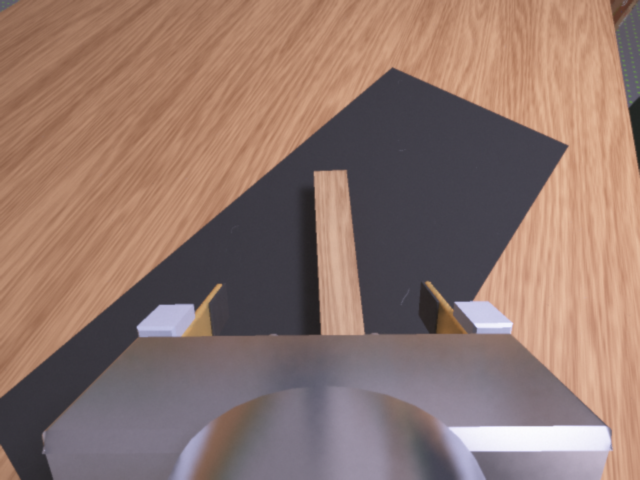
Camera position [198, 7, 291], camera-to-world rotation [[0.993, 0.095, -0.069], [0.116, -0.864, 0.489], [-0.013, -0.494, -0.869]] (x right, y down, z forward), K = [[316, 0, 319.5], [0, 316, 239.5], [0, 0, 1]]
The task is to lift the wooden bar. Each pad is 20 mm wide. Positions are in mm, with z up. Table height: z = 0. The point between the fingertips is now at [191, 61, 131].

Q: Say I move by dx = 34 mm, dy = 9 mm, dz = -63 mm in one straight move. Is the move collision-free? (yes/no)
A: yes

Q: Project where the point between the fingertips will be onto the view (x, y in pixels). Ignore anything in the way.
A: [373, 321]

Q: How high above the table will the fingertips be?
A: 67 mm

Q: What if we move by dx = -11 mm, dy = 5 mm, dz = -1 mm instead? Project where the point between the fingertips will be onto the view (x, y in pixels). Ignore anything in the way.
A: [303, 289]

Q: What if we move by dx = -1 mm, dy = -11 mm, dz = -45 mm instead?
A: [320, 338]

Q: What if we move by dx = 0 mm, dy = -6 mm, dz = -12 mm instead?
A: [321, 317]

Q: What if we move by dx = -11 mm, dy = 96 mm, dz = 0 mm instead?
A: [322, 162]

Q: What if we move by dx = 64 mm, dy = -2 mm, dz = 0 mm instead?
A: [447, 315]

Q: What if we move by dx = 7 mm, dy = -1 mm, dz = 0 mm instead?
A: [336, 302]

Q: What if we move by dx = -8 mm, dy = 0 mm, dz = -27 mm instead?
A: [310, 312]

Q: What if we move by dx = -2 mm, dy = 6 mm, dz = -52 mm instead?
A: [322, 315]
